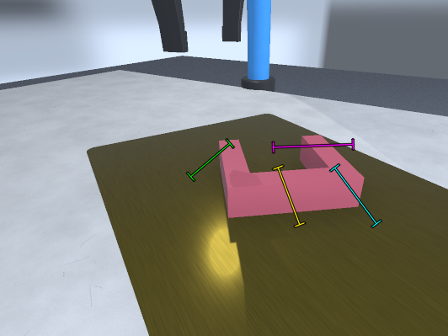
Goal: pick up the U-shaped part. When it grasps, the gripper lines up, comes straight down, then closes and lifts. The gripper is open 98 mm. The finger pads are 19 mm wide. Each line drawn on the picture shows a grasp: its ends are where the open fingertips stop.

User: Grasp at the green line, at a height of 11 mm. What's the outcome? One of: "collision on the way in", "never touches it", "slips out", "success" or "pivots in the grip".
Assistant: slips out
